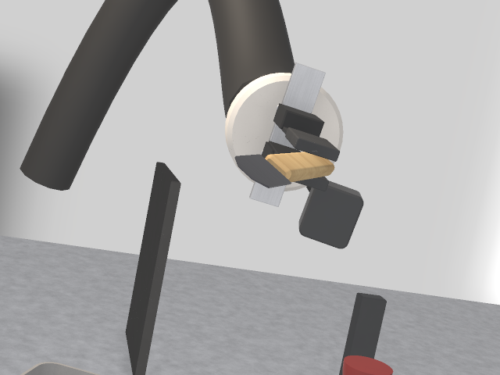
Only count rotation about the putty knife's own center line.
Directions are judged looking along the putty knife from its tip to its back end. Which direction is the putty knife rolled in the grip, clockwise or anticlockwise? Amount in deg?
19° clockwise

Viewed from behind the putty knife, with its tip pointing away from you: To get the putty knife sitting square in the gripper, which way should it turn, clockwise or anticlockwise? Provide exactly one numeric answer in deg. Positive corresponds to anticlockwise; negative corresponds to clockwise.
-19

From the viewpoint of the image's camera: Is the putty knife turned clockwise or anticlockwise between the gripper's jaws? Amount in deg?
19° clockwise
